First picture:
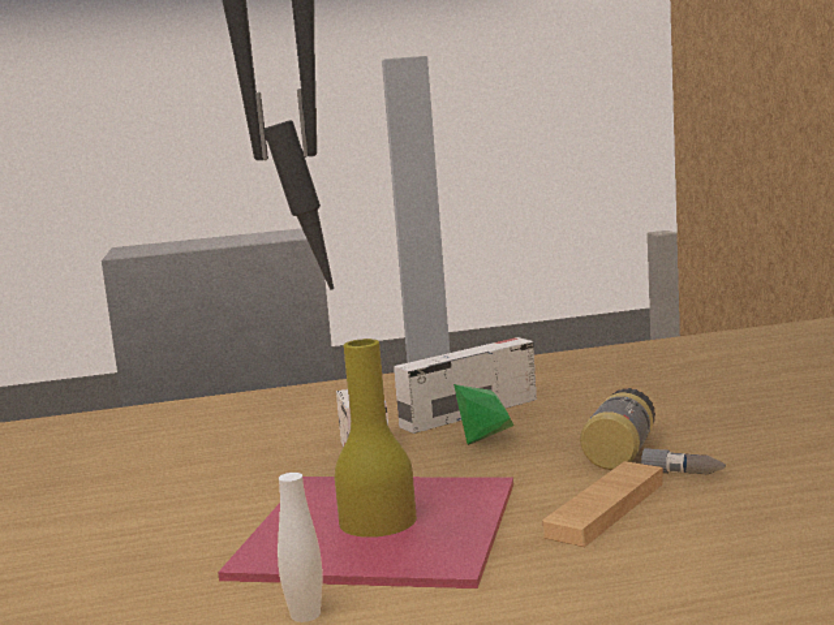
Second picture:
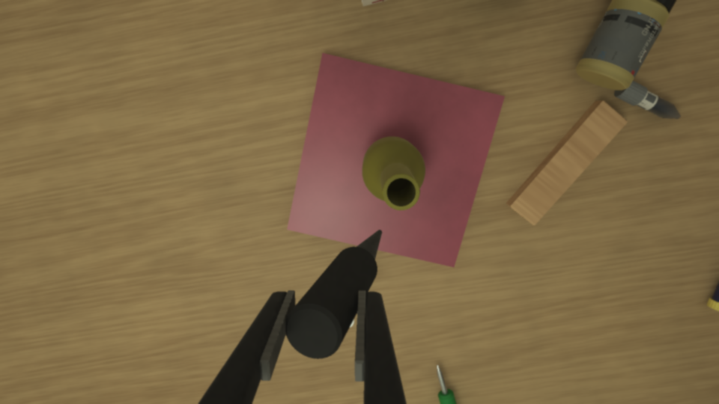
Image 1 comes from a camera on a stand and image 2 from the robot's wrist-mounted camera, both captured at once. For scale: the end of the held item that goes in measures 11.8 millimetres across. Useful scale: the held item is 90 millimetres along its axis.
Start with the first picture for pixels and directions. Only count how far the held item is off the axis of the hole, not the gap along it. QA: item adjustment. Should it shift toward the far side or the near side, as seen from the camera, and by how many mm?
Far side, 11 mm
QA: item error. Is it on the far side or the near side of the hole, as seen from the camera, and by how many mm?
Near side, 11 mm
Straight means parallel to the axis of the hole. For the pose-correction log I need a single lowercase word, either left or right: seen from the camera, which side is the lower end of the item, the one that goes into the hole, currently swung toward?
right
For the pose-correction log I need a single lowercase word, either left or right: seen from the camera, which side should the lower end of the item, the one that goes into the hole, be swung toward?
left
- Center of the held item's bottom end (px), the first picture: [332, 289]
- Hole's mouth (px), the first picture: [361, 342]
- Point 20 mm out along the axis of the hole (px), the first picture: [358, 307]
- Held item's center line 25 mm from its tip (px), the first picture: [317, 244]
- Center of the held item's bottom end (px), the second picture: [379, 232]
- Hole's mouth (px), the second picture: [401, 192]
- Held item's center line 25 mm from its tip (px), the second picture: [367, 250]
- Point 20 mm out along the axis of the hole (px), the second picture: [404, 200]
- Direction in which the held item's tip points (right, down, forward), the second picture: [0.24, -0.22, 0.95]
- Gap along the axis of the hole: 33 mm
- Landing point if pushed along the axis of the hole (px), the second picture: [378, 214]
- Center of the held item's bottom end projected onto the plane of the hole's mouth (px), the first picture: [338, 349]
